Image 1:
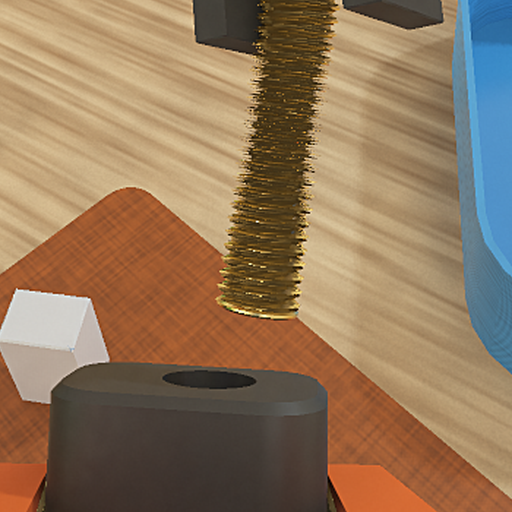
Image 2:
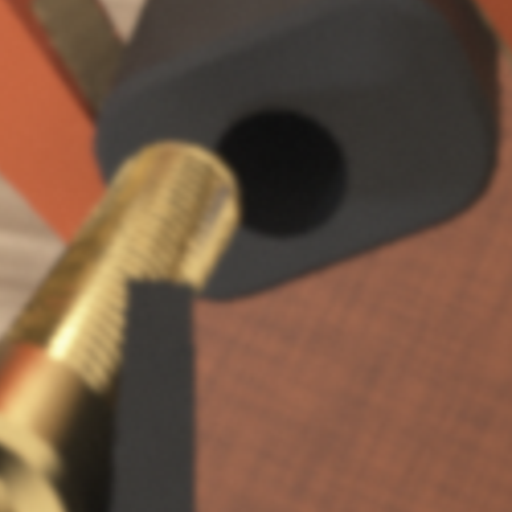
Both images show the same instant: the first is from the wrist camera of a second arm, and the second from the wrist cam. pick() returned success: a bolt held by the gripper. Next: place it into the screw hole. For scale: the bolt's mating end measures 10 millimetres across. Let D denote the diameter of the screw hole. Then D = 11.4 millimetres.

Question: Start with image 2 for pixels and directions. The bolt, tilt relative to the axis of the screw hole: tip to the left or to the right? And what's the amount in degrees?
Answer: right, 8.1 degrees
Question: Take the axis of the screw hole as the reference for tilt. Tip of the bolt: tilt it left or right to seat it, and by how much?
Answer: Left by 8.1°
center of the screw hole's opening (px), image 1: (209, 379)
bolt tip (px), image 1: (256, 310)
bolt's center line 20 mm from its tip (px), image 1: (280, 139)
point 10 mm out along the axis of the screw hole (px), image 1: (211, 293)
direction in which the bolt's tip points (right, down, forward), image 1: [-0.15, 0.99, -0.09]
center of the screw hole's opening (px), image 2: (279, 174)
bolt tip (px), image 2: (180, 199)
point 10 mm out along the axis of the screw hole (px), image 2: (268, 224)
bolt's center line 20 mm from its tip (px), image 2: (107, 307)
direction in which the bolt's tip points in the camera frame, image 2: [0.27, -0.23, 0.93]
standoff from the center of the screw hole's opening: 8.8 mm
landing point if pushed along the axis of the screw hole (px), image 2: (192, 155)
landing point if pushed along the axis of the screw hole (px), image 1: (255, 388)
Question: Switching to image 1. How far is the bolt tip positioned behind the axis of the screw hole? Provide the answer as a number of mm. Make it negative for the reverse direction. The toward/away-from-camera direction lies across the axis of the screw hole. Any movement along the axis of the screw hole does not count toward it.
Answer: -4.7
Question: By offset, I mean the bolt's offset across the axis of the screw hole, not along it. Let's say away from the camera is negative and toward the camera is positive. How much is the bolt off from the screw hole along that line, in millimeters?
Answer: +4.7 mm
